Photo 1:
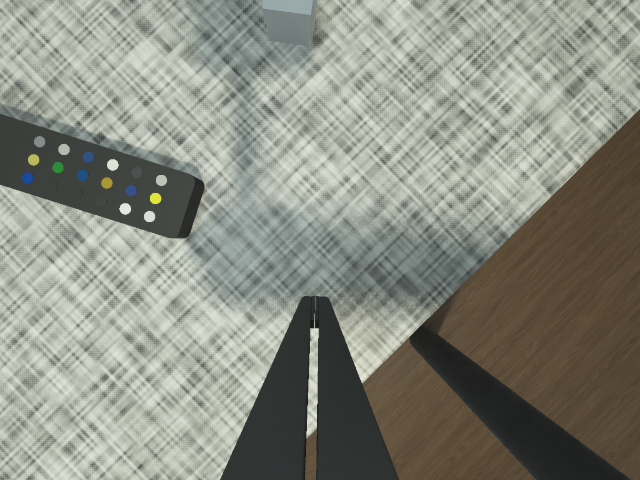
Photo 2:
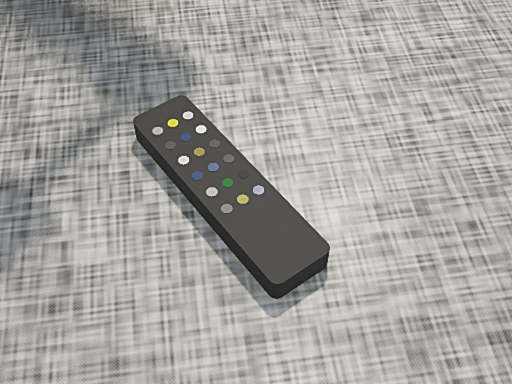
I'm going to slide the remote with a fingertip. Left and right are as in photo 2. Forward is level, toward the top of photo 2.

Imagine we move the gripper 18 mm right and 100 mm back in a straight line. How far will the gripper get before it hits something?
All the way
